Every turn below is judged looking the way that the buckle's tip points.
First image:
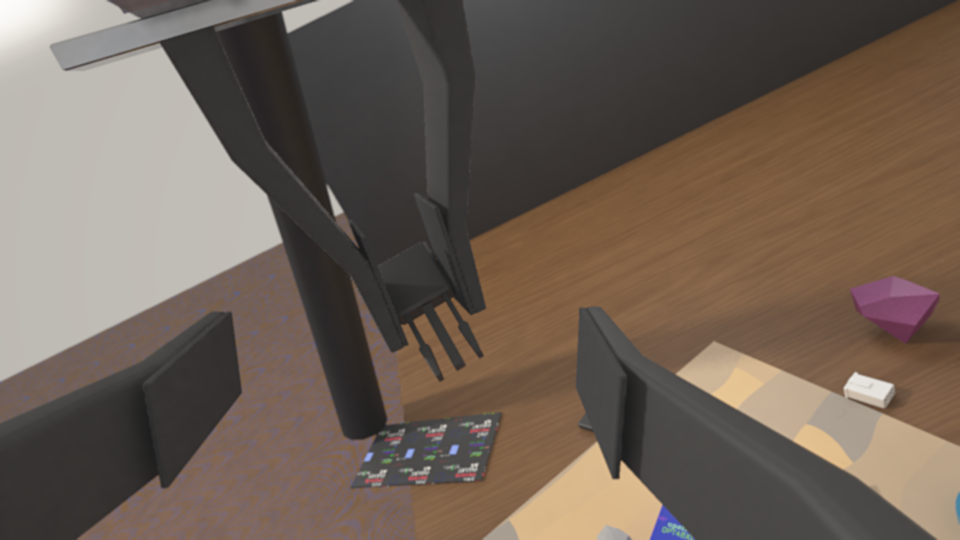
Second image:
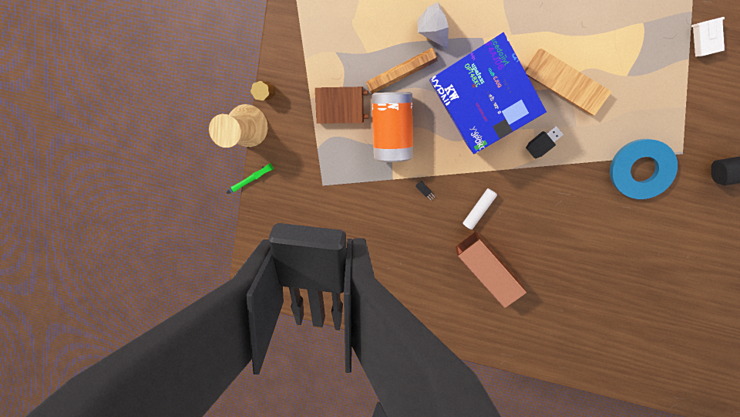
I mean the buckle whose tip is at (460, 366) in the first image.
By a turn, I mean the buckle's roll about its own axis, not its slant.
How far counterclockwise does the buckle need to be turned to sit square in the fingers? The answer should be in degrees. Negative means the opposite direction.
9
